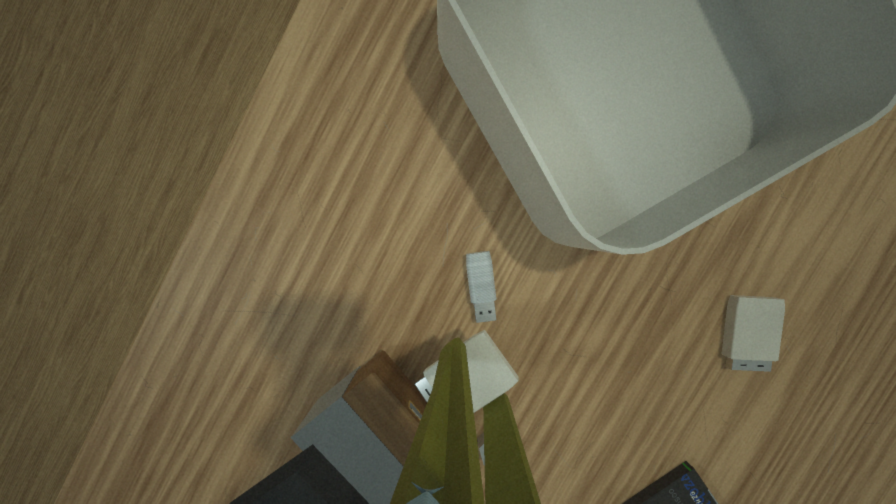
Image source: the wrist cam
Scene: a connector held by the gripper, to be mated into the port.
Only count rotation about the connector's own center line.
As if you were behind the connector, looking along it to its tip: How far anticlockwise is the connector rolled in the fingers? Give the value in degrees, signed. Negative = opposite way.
-16
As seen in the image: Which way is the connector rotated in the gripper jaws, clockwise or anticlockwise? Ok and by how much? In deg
16° clockwise
